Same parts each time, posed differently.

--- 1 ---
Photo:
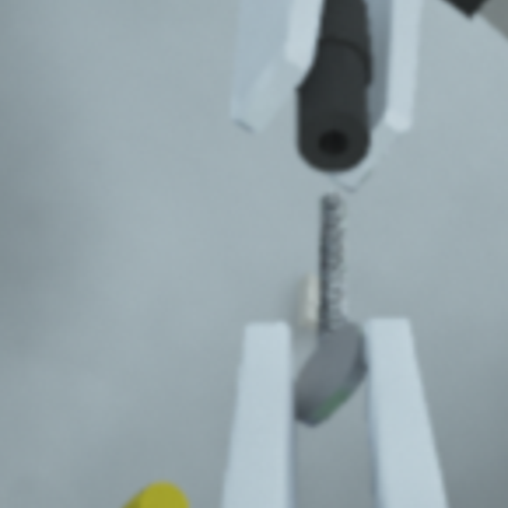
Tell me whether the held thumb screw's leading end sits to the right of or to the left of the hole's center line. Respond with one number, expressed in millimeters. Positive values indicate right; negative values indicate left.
-0.3

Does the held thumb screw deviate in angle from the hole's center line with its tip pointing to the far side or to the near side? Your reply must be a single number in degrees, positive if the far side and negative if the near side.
-3
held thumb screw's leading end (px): [333, 200]
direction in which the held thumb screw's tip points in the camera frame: [-0.08, -0.68, 0.73]

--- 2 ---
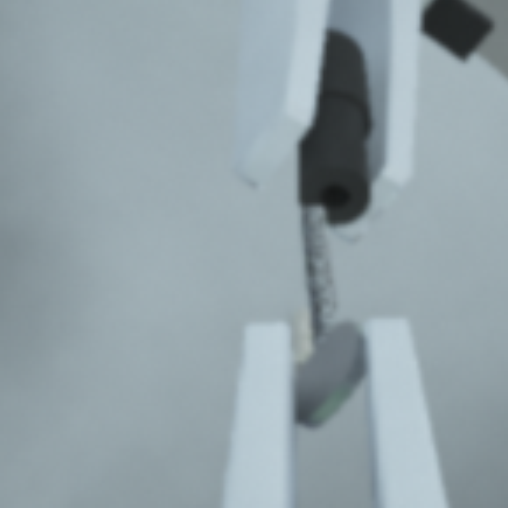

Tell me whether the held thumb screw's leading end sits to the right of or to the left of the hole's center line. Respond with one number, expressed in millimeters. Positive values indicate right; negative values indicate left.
-3.6

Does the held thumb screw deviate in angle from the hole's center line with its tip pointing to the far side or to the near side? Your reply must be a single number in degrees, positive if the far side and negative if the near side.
0
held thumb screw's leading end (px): [313, 215]
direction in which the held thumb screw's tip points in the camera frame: [-0.17, -0.62, 0.77]

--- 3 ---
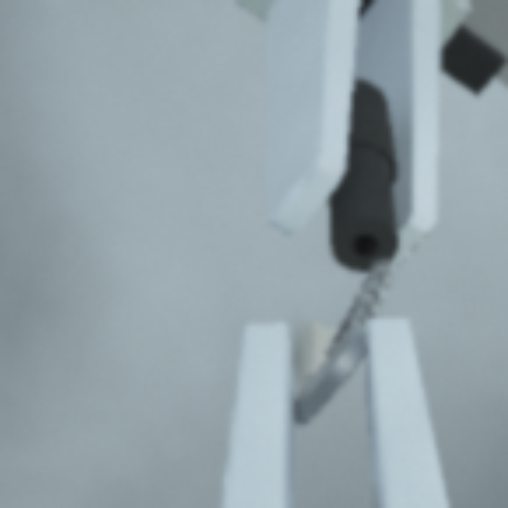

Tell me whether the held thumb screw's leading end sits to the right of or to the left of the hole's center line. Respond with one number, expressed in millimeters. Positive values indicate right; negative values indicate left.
+2.6

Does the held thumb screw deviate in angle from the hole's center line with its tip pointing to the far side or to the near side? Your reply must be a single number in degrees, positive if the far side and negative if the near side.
+17
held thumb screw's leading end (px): [383, 270]
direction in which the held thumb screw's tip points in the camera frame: [0.12, -0.39, 0.91]

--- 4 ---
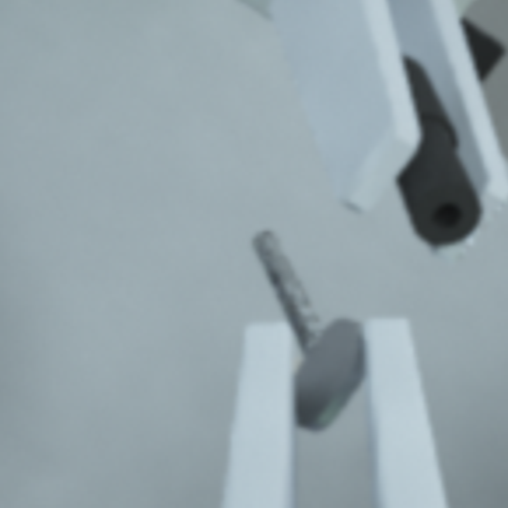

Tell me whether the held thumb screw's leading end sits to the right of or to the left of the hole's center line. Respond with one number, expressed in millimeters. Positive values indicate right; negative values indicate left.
-28.9

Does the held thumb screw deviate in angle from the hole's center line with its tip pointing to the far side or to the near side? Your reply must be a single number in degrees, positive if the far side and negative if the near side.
+1
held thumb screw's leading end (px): [264, 239]
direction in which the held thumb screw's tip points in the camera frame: [-0.37, -0.52, 0.77]

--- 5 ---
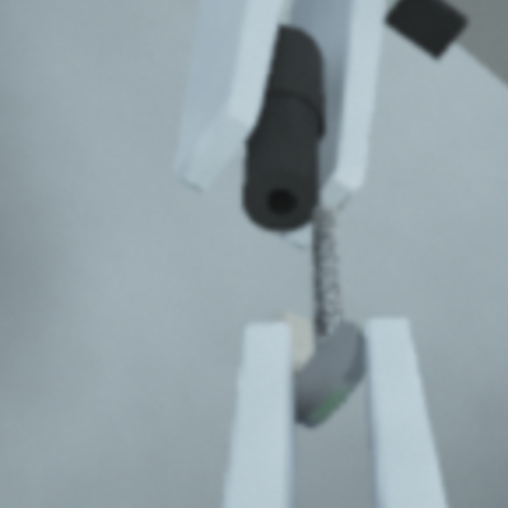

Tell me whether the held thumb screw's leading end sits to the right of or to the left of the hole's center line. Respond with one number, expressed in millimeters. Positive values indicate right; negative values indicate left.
+6.6

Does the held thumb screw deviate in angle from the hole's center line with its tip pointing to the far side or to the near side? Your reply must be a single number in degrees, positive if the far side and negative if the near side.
0
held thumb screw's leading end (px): [324, 215]
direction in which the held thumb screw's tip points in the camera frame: [-0.12, -0.62, 0.77]

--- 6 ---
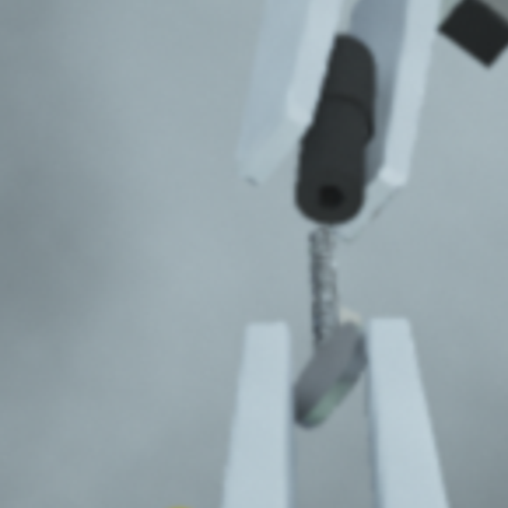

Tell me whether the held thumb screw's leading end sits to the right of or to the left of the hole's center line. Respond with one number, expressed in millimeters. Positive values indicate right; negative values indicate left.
-0.9

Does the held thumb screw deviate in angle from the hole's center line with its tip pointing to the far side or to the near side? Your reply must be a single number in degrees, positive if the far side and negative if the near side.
+7
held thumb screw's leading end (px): [320, 236]
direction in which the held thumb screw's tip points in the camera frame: [-0.14, -0.54, 0.83]
